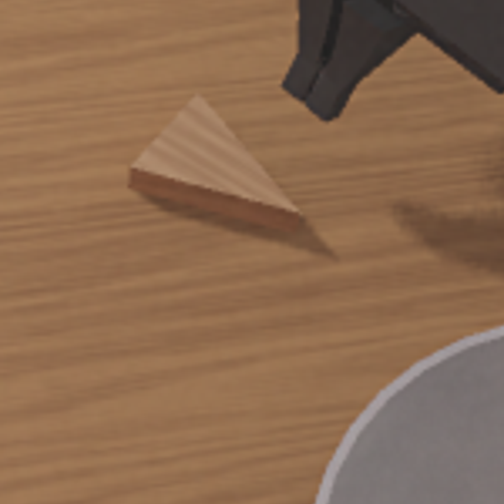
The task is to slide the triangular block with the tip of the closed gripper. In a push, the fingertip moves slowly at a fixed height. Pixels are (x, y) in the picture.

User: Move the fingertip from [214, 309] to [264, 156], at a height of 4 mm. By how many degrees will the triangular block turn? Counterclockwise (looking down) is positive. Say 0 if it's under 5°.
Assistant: 64
